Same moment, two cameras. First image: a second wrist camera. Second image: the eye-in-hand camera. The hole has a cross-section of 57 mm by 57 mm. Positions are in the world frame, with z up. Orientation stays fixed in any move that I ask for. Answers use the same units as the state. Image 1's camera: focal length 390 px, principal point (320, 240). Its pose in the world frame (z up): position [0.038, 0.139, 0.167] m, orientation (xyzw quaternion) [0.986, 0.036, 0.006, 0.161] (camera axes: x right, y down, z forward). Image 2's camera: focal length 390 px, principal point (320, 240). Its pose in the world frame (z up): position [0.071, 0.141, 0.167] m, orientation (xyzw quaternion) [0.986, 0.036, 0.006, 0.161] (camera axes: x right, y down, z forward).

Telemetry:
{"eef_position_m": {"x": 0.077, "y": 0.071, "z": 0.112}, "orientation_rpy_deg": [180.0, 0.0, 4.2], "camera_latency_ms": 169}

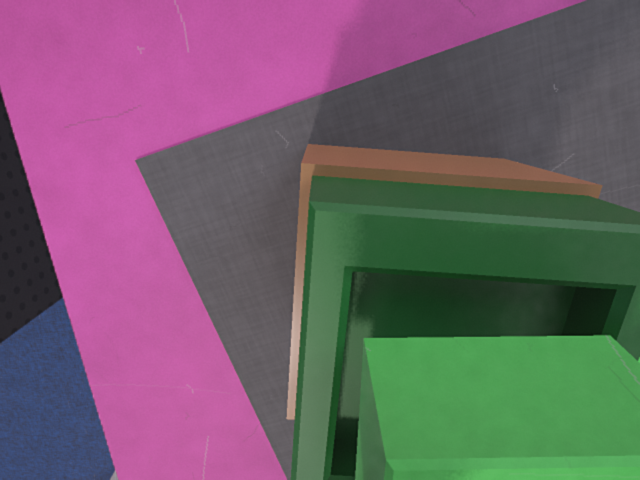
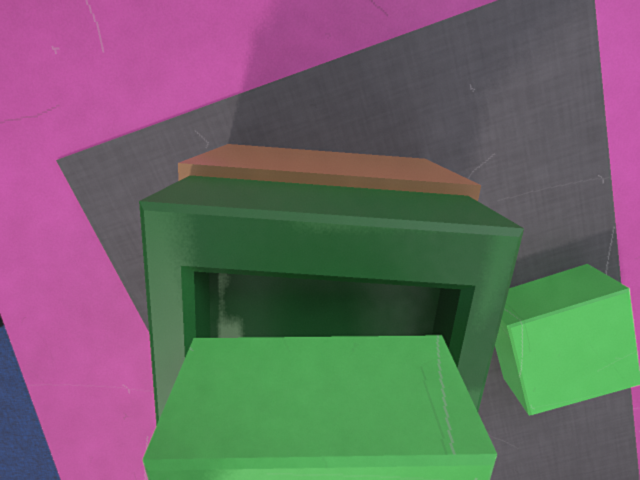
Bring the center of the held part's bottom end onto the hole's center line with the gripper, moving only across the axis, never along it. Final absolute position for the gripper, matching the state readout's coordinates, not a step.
{"x": 0.077, "y": 0.075, "z": 0.112}
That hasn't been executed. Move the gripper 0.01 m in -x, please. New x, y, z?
{"x": 0.067, "y": 0.071, "z": 0.112}
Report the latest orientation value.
[180.0, 0.0, 4.2]
